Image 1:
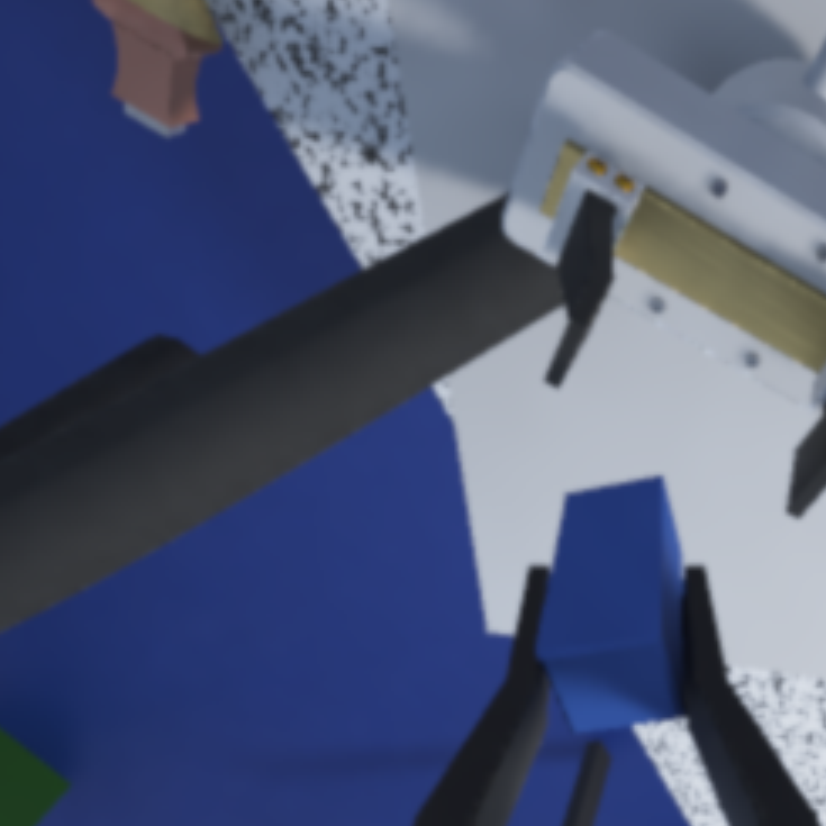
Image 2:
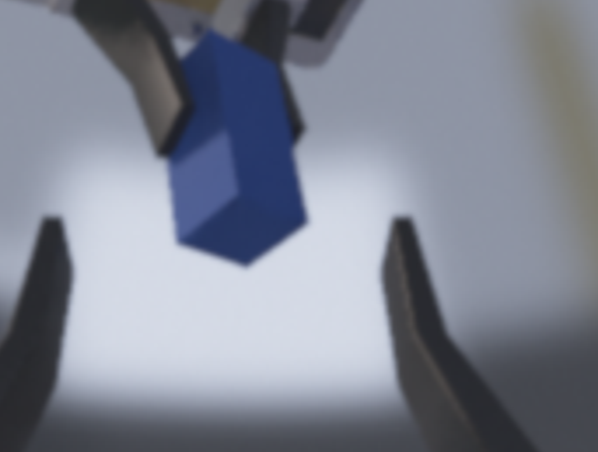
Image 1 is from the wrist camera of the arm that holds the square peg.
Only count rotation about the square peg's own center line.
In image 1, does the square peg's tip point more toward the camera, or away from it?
away
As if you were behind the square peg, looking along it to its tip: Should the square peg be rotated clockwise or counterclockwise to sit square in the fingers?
clockwise
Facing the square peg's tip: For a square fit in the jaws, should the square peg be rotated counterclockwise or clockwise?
counterclockwise
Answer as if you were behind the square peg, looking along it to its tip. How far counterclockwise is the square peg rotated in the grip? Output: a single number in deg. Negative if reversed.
14
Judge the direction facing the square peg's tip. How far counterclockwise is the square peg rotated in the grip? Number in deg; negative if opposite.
-14
